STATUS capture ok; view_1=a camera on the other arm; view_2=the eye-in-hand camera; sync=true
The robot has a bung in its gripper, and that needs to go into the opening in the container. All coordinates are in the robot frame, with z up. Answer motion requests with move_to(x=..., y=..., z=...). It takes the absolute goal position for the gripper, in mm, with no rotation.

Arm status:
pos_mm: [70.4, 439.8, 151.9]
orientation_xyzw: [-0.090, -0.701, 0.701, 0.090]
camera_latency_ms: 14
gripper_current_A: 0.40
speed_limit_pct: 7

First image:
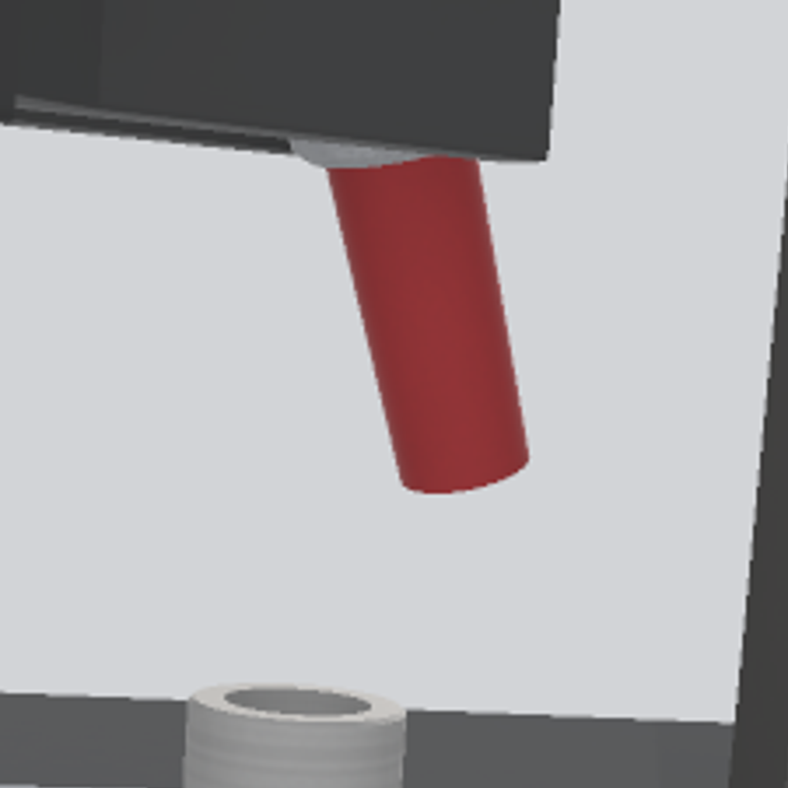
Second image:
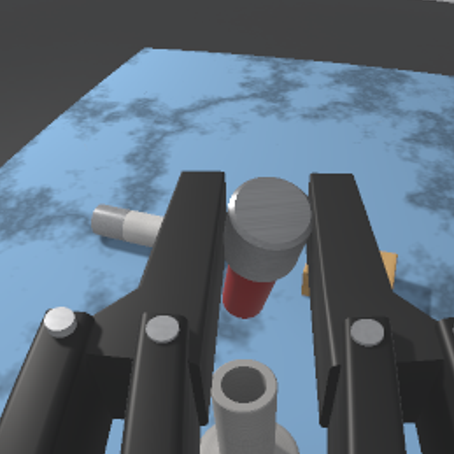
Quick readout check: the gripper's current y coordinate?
439.8
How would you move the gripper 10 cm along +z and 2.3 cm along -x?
move_to(x=47.4, y=439.8, z=251.9)
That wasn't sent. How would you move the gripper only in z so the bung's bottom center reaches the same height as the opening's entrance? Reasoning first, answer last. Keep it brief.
Now at [70.4, 439.8, 151.9]
Move by [0.0, 0.0, -20.5]
x: 70.4 + 0.0 = 70.4
y: 439.8 + 0.0 = 439.8
z: 151.9 - 20.5 = 131.4
Final answer: move_to(x=70.4, y=439.8, z=131.4)
